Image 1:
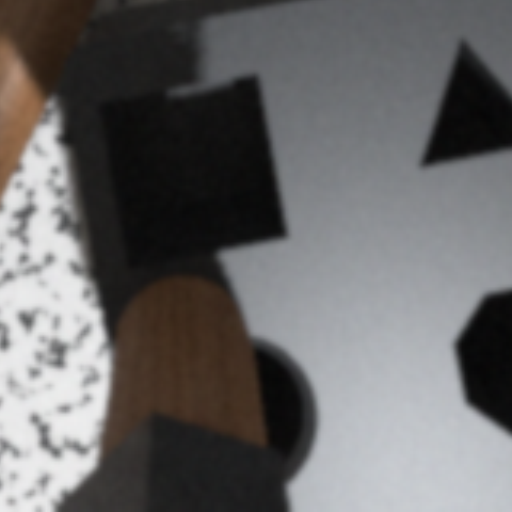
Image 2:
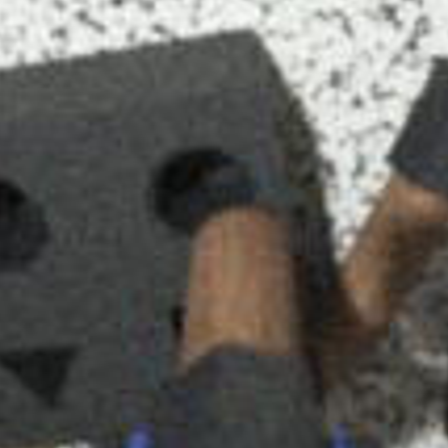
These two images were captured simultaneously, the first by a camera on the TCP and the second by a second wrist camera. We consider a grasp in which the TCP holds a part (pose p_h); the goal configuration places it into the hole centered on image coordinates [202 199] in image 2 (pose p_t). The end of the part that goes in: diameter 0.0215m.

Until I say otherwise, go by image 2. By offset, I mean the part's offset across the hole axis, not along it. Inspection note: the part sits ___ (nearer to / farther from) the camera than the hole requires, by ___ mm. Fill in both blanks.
Farther from, 11.3 mm
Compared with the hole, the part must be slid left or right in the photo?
Left
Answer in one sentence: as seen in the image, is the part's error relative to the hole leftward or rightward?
Its error is rightward.
